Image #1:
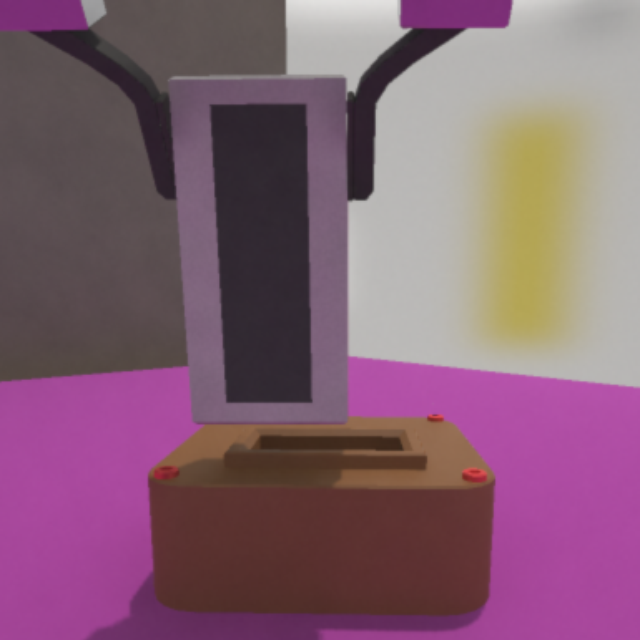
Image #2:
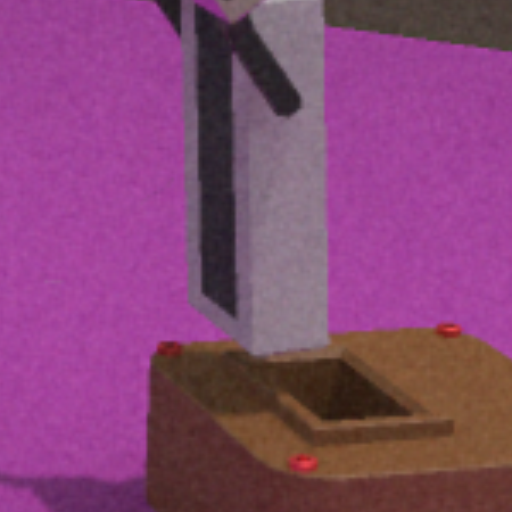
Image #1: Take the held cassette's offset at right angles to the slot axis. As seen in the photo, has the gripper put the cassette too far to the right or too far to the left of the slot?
It has put it too far to the left.
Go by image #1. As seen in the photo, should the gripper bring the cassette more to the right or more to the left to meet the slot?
It should bring it more to the right.
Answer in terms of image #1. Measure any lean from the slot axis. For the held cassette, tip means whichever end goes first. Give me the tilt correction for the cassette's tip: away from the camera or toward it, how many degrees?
Toward the camera, 3.5°
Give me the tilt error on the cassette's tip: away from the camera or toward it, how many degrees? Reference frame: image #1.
Away from the camera, 3.5°
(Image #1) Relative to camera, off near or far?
Near
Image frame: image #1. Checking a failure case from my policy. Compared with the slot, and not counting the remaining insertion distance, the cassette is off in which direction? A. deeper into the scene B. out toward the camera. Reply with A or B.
B
